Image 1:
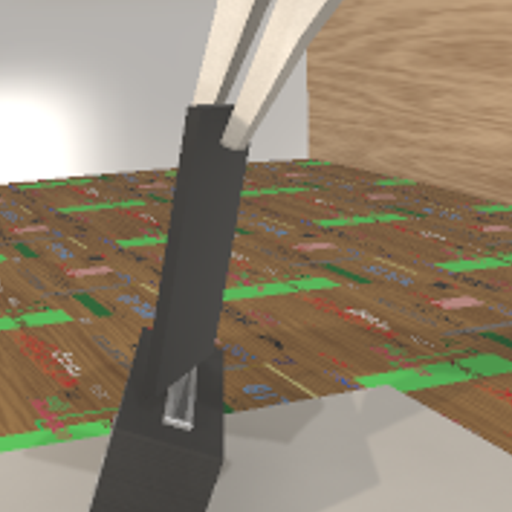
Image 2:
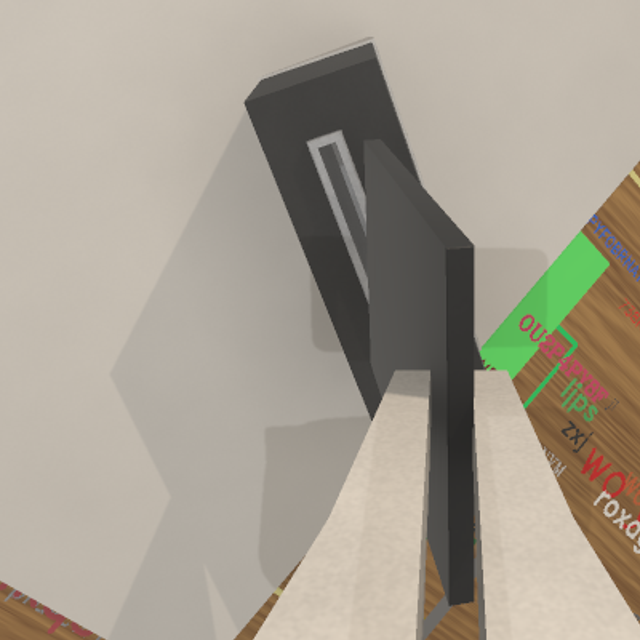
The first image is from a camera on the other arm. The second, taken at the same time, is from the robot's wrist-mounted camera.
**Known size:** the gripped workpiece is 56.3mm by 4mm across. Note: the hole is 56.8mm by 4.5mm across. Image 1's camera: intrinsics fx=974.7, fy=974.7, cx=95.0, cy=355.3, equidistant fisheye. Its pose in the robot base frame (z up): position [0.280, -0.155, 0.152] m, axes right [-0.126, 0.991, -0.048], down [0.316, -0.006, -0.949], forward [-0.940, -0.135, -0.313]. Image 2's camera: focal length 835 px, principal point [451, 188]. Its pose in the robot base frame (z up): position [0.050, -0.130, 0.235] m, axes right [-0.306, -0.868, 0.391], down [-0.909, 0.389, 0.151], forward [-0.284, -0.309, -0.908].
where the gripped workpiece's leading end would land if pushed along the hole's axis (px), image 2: [375, 249]
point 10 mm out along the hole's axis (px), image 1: [191, 357]
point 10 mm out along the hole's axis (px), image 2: [367, 266]
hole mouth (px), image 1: [183, 385]
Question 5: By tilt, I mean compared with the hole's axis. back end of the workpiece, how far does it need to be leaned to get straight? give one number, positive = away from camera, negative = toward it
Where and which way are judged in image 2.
+2°
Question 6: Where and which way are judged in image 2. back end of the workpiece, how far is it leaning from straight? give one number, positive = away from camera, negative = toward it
-2°
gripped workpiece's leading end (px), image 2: [375, 254]
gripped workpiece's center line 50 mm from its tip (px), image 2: [414, 336]
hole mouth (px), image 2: [367, 252]
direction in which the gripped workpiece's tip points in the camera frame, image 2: [-0.23, -0.22, 0.95]
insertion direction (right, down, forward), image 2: [-0.11, -0.26, 0.96]
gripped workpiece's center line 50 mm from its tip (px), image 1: [206, 221]
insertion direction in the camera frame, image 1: [-0.25, 0.91, 0.34]
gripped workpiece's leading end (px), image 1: [180, 373]
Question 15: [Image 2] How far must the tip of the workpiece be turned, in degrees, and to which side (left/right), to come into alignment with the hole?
7 degrees, right
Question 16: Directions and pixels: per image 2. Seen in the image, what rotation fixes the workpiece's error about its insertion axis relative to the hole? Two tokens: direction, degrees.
anticlockwise 18
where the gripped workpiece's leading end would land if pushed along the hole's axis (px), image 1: [177, 383]
